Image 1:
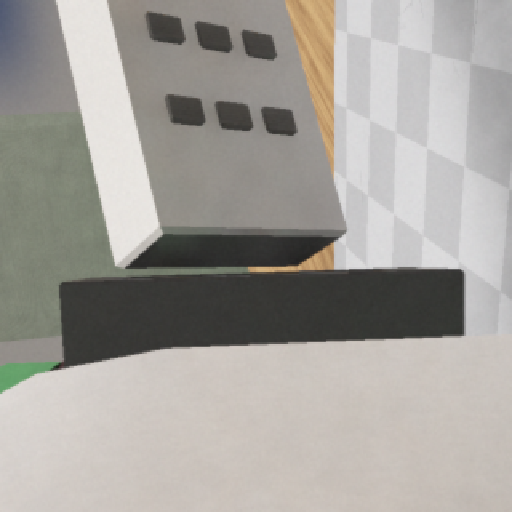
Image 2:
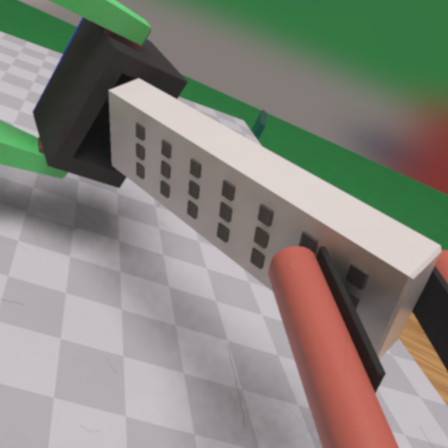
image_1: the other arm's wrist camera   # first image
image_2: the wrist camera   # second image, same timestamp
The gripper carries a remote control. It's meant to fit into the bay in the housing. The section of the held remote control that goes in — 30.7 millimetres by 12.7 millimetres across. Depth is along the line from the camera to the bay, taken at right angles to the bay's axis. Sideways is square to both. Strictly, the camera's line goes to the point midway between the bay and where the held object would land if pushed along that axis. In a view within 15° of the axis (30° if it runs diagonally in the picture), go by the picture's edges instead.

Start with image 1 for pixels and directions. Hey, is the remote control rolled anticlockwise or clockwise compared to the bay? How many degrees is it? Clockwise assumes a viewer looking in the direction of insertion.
anticlockwise, 33 deg
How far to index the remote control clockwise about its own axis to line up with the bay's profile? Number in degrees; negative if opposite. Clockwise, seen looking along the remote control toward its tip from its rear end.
33
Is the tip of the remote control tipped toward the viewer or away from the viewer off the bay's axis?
toward
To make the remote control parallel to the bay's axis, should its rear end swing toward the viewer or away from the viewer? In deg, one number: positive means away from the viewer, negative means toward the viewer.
-18
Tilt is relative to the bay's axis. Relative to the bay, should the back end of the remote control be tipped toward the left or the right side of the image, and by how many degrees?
Toward the right side, 11 degrees
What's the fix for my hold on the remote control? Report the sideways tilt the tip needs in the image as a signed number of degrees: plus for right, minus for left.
-11°
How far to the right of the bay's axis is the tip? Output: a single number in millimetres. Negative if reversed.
-2.8
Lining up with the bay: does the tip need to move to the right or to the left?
right
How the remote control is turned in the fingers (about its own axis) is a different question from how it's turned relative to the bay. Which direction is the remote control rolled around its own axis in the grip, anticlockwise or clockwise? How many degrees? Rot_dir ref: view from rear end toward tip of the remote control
anticlockwise, 3 deg
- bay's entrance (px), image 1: (258, 273)
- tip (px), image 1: (237, 252)
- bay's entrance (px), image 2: (117, 124)
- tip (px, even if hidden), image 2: (123, 122)
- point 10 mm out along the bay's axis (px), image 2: (125, 139)
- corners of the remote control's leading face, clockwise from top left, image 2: (109, 90), (136, 80), (136, 150), (112, 162)
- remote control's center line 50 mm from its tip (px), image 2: (233, 196)
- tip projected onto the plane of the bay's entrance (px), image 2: (121, 118)
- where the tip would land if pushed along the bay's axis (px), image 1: (238, 274)
